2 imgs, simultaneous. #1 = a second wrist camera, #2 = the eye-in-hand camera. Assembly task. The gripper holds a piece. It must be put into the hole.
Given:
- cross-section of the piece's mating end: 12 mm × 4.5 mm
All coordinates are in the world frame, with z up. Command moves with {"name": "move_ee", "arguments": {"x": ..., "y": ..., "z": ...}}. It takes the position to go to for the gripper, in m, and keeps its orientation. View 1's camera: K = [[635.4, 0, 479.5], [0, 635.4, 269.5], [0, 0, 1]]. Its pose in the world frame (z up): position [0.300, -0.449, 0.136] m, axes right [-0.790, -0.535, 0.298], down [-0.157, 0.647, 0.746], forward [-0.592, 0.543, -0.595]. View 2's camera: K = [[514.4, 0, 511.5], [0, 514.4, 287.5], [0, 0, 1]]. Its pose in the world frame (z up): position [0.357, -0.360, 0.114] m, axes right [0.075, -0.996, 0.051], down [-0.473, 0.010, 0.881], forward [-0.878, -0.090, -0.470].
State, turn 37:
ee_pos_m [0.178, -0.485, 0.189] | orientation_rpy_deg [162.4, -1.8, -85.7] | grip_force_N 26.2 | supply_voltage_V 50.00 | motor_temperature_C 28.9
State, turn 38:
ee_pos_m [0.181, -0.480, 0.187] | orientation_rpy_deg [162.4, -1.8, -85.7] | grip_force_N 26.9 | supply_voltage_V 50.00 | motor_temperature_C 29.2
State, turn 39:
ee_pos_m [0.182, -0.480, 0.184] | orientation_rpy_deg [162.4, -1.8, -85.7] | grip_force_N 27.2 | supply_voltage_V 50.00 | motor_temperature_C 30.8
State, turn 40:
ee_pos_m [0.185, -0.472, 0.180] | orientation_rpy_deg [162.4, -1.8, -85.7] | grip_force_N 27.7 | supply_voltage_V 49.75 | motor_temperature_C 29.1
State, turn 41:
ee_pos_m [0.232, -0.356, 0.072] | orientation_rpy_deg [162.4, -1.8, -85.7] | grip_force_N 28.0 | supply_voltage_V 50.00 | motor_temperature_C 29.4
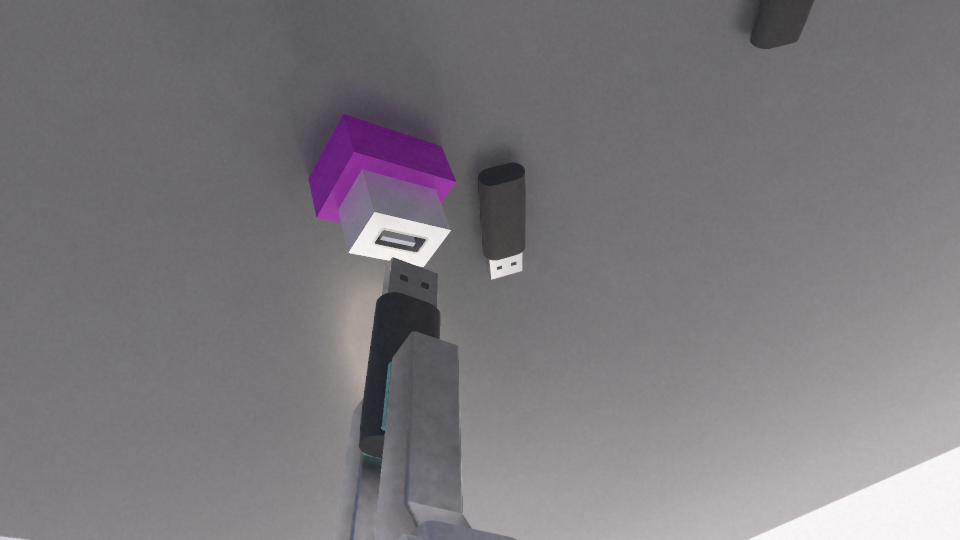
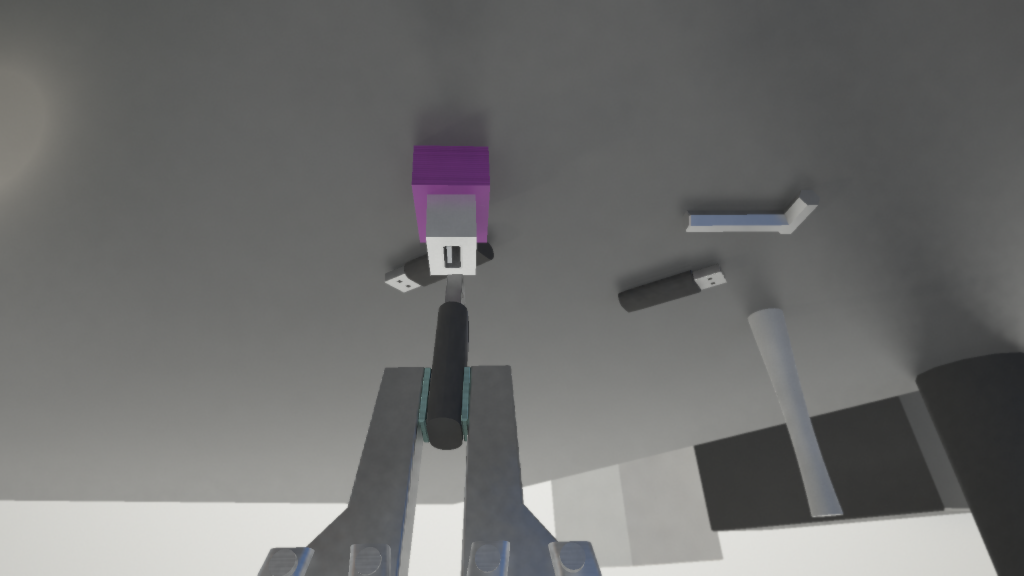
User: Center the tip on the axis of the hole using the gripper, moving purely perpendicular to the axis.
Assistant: {"name": "move_ee", "arguments": {"x": 0.231, "y": -0.355, "z": 0.072}}
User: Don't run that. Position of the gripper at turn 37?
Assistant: [0.178, -0.485, 0.189]
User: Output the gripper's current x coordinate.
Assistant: 0.232
